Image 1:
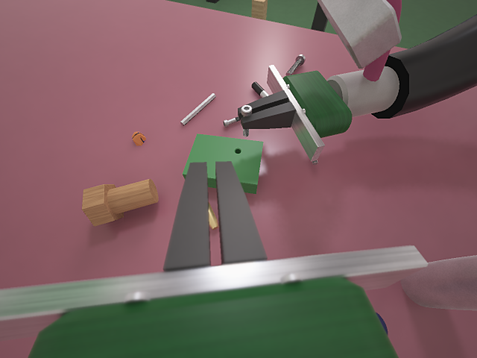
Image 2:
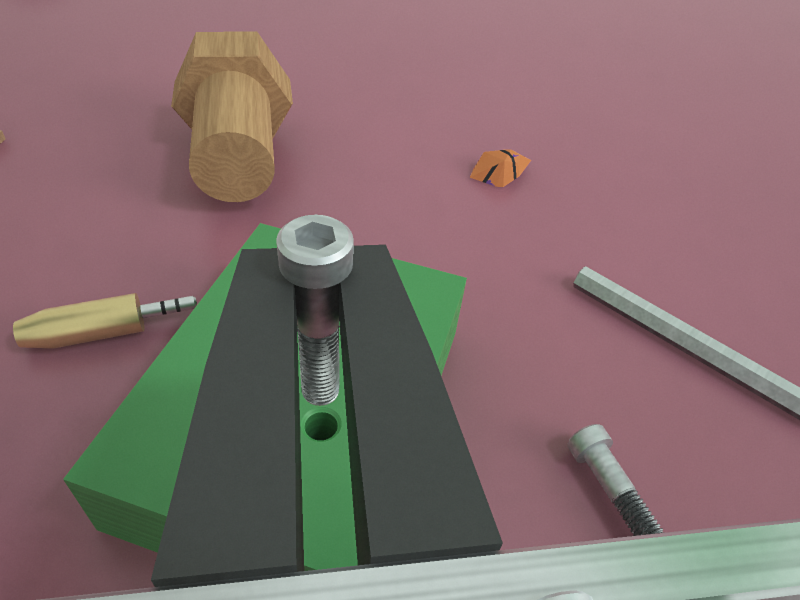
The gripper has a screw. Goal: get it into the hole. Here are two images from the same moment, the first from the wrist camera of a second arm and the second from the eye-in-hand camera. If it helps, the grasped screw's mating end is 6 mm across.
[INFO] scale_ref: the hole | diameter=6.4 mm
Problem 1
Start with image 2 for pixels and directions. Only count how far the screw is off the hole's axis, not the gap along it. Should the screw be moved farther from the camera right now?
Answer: Yes
